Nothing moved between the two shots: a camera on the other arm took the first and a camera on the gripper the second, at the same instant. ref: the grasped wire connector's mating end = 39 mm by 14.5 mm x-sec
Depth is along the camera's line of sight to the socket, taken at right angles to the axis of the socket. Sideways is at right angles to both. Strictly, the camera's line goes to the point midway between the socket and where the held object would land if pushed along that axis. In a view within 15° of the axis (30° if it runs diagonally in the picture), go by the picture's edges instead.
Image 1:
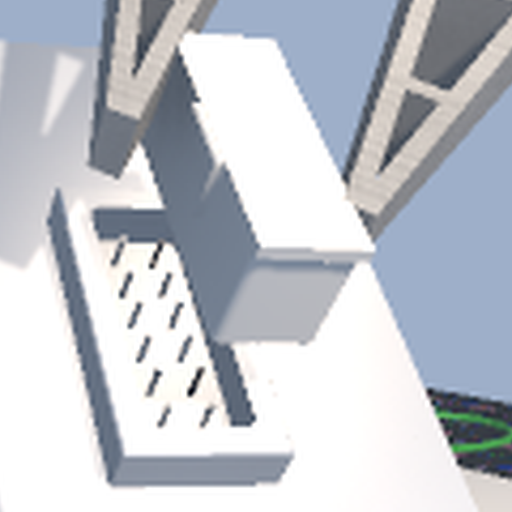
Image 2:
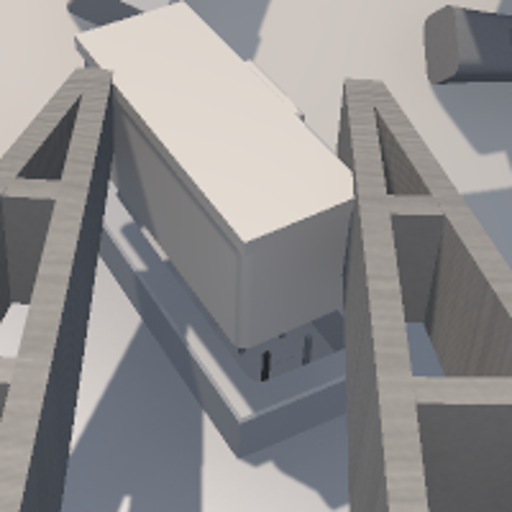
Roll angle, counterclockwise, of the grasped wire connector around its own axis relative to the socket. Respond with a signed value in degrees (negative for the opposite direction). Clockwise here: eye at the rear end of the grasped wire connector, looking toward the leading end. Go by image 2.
1
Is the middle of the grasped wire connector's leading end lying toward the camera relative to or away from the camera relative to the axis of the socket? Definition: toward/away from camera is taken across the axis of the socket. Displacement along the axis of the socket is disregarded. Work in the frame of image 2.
toward
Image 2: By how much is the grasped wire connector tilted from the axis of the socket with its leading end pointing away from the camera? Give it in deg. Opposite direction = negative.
2
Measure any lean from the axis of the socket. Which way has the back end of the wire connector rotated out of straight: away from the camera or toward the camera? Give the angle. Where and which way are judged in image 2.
Toward the camera, 2°
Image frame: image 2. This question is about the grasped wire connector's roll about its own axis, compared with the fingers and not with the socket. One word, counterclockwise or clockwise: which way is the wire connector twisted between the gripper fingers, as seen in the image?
counterclockwise
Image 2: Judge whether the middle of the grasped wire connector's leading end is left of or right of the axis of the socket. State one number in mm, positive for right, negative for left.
-2.6
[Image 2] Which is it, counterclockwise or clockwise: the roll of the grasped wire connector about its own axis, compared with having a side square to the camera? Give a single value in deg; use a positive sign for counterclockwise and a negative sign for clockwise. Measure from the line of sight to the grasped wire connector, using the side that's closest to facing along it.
29
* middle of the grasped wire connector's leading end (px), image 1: (221, 235)
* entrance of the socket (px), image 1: (169, 310)
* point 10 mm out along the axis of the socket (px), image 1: (189, 260)
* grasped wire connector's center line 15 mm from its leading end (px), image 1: (259, 151)
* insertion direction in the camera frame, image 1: [-0.21, 0.68, 0.70]
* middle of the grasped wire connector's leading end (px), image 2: (210, 223)
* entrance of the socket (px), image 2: (230, 261)
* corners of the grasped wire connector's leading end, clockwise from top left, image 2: (87, 150), (186, 116), (350, 305), (239, 354)
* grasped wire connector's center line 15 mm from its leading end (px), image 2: (210, 128)
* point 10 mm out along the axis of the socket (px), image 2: (232, 203)
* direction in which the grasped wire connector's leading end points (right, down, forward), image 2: [0.05, 0.83, 0.56]
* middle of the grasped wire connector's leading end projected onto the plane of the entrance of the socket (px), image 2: (208, 290)
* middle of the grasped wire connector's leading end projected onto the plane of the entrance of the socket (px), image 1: (196, 292)
